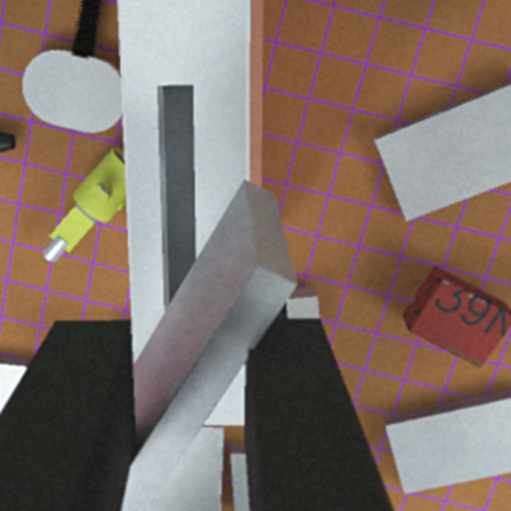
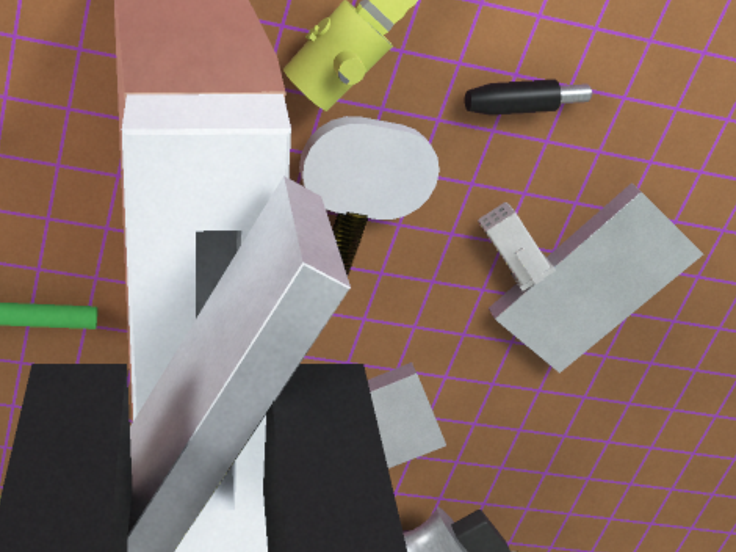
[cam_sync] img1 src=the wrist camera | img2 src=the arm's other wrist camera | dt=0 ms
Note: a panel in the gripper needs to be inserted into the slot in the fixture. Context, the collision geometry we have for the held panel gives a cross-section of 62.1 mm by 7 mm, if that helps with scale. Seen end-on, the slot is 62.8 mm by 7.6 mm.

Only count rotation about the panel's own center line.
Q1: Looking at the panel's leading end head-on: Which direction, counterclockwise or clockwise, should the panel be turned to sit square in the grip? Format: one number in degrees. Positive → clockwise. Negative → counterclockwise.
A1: +29.0

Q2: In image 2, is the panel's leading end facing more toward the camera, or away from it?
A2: away

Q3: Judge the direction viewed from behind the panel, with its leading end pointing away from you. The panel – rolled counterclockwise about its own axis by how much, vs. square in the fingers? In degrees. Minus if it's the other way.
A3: -29.0
